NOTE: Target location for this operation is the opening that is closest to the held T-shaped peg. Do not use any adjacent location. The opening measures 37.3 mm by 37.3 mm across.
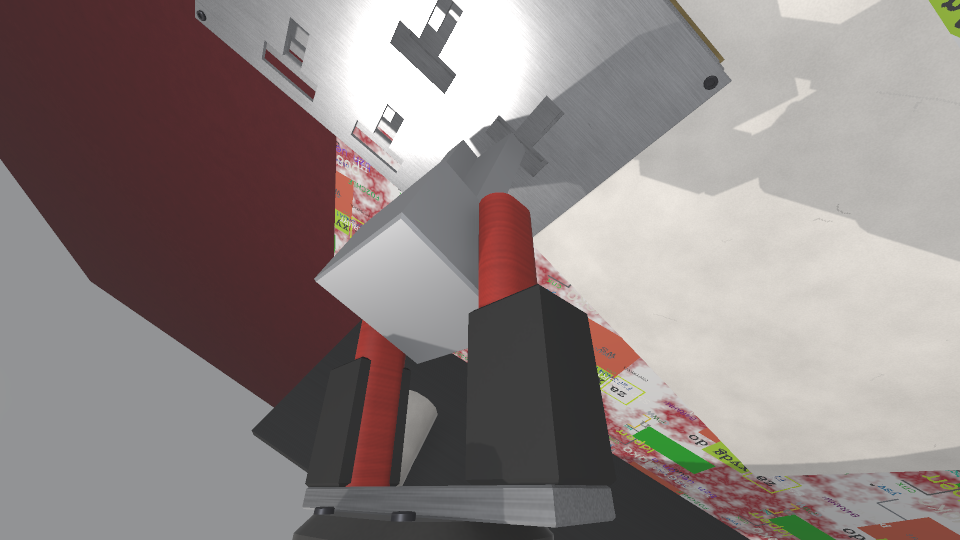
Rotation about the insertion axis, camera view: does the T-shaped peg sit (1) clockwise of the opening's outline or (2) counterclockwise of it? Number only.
1
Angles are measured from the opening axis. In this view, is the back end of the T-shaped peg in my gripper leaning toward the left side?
No
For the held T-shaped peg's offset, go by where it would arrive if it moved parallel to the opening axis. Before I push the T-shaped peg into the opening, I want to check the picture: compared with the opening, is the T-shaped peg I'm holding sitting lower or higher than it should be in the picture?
lower
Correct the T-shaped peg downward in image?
No
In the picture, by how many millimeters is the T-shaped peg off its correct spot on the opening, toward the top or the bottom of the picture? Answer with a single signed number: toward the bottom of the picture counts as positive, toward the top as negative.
+14 mm
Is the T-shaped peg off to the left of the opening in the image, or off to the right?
It's off to the left.
